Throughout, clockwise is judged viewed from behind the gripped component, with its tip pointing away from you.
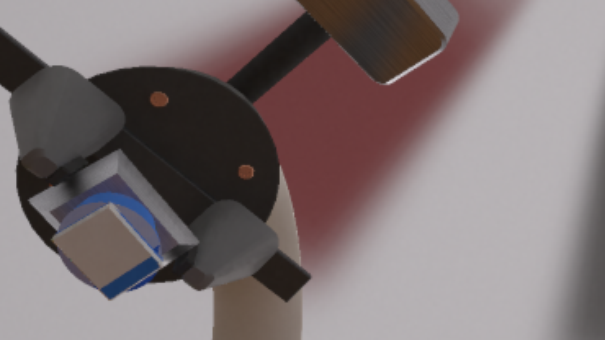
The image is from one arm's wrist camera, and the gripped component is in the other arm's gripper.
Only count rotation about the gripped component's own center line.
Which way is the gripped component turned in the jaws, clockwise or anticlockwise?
Anticlockwise
